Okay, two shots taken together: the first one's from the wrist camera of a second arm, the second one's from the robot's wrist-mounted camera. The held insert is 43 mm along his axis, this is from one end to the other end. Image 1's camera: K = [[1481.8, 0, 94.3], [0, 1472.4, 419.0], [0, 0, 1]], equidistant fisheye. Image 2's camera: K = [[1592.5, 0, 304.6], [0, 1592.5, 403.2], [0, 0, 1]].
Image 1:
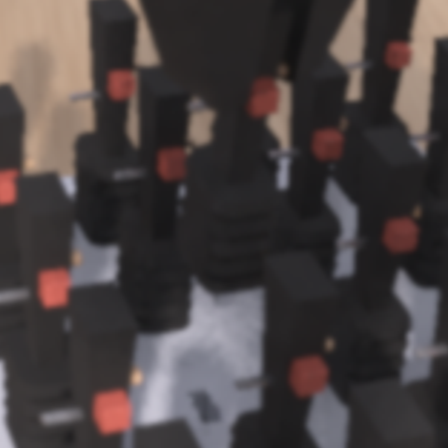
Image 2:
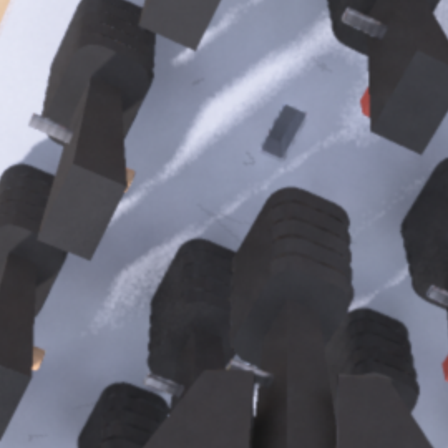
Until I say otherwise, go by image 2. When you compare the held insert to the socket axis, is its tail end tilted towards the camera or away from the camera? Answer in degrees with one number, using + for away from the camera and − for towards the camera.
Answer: 4
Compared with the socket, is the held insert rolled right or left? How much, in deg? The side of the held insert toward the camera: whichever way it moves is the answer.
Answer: 0°
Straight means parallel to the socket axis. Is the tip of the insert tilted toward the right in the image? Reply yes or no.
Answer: yes
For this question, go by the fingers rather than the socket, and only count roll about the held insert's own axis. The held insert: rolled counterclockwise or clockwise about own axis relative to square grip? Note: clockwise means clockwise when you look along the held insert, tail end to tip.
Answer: clockwise
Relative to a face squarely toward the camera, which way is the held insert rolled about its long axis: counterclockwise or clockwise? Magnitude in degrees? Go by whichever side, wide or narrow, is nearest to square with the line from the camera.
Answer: 27° clockwise
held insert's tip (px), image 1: (217, 292)
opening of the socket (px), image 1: (205, 405)
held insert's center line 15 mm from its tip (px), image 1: (229, 198)
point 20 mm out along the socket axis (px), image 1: (216, 286)
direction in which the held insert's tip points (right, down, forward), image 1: [-0.04, 0.69, 0.72]
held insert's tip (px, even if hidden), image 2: (289, 215)
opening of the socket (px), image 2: (283, 132)
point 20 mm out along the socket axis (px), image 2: (292, 216)
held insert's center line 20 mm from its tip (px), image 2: (290, 330)
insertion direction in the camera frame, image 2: [-0.05, -0.57, 0.82]
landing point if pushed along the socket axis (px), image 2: (282, 135)
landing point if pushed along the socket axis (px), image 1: (206, 407)
